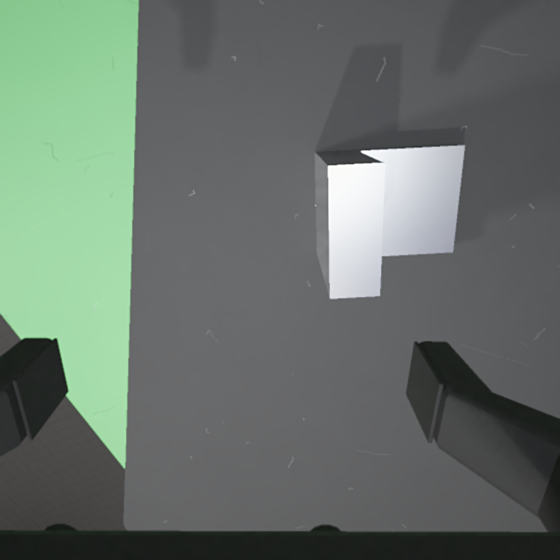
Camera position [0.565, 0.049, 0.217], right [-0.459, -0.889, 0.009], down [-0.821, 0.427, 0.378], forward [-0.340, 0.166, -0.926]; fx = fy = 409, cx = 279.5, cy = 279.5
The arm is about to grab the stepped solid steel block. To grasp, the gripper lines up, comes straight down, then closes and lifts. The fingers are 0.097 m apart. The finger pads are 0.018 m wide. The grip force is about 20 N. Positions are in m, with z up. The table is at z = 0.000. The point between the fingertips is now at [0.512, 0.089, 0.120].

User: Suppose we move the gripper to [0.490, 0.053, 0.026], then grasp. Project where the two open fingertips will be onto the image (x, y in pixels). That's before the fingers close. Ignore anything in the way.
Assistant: [241, 261] and [436, 264]

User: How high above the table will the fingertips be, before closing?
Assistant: 0.026 m

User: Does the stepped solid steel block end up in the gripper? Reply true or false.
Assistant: true
